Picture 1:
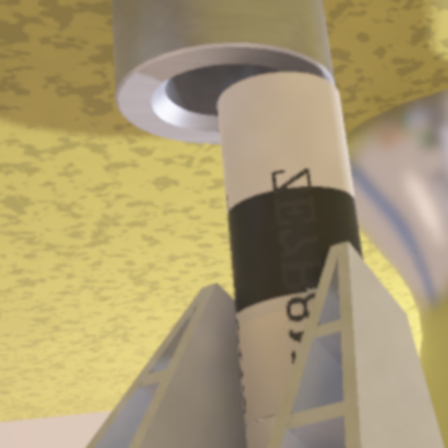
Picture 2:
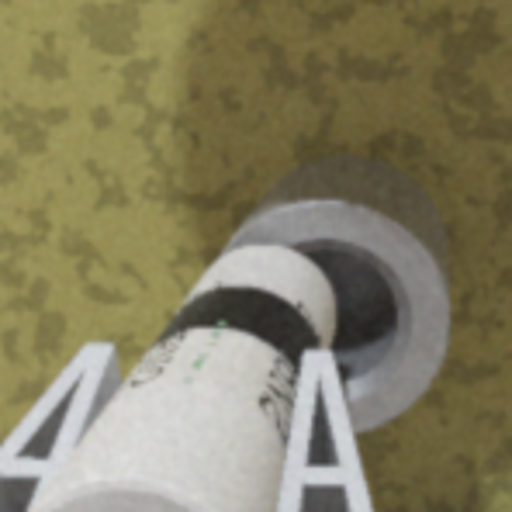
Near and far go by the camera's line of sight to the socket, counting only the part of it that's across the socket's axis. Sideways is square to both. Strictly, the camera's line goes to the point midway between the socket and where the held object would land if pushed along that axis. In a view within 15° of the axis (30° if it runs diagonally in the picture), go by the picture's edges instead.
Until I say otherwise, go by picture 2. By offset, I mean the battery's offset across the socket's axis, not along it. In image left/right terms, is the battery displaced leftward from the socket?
Yes
